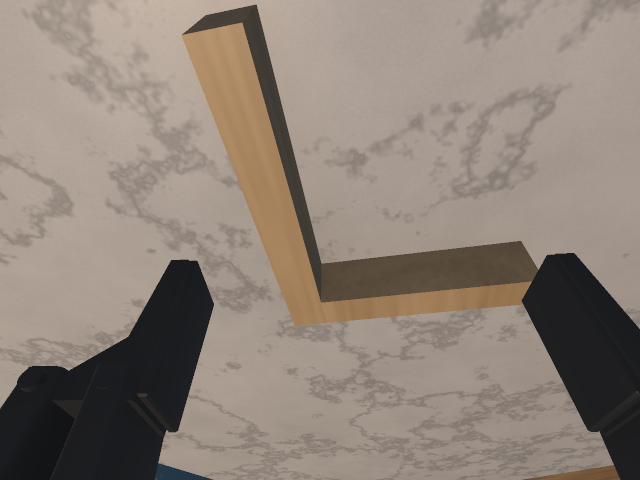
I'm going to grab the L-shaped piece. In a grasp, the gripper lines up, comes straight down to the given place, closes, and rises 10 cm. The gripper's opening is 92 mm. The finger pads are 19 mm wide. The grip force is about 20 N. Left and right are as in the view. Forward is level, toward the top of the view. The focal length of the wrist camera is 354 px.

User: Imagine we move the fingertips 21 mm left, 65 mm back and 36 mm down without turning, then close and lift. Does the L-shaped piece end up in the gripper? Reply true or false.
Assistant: false

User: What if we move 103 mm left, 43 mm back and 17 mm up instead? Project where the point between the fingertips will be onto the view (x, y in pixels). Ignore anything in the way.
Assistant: (51, 404)

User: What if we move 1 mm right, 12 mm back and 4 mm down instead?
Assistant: (367, 297)

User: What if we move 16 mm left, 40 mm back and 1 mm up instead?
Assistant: (313, 356)
